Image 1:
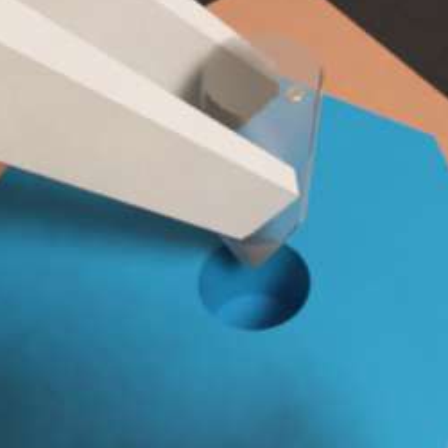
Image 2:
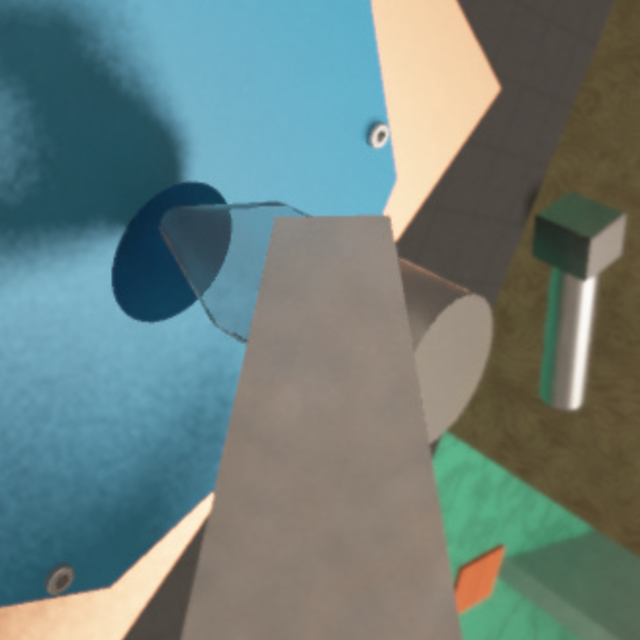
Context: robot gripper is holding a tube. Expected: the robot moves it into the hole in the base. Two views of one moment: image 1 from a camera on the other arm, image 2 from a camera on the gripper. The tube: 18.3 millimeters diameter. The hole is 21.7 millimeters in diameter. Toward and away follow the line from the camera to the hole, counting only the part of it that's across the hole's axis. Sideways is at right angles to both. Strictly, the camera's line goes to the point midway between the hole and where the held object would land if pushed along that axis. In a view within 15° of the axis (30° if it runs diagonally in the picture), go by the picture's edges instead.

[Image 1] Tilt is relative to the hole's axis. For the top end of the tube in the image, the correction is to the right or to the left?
left
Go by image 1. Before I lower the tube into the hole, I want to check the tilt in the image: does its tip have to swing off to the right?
Yes
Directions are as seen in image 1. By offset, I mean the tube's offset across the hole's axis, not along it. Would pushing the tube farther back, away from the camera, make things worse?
Yes
